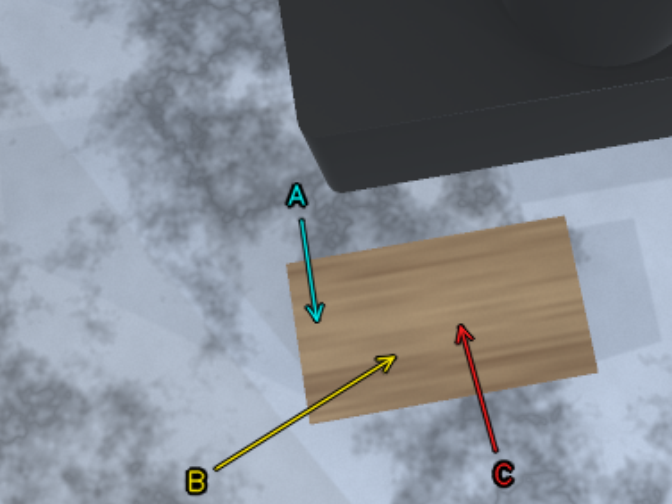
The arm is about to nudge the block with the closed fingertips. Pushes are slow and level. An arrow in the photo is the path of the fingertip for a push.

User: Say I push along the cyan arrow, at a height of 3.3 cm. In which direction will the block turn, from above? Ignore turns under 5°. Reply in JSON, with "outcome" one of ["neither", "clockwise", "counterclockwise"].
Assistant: {"outcome": "counterclockwise"}
